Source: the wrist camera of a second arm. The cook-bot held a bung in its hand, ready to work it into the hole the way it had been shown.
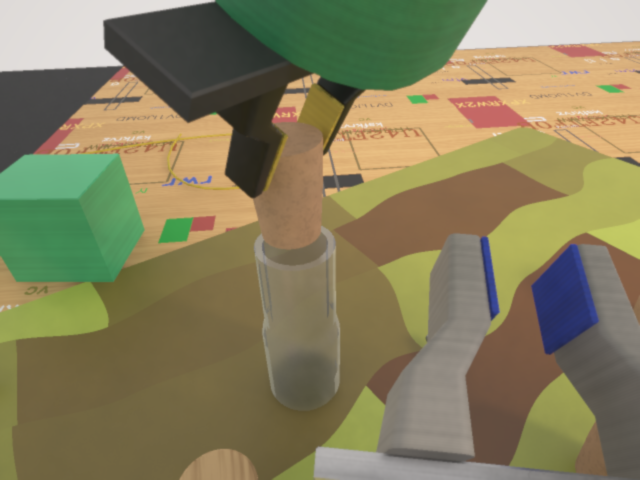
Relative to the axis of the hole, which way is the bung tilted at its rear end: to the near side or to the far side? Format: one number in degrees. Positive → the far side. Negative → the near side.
-1
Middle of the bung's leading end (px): (291, 230)
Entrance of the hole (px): (294, 243)
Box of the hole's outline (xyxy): [261, 224, 327, 265]
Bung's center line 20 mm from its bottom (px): (286, 184)
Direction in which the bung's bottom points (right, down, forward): [0.04, 0.79, 0.61]
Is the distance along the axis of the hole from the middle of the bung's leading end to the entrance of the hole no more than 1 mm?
No
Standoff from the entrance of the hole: 6 mm
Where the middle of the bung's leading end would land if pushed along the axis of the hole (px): (292, 244)
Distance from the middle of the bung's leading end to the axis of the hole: 1 mm
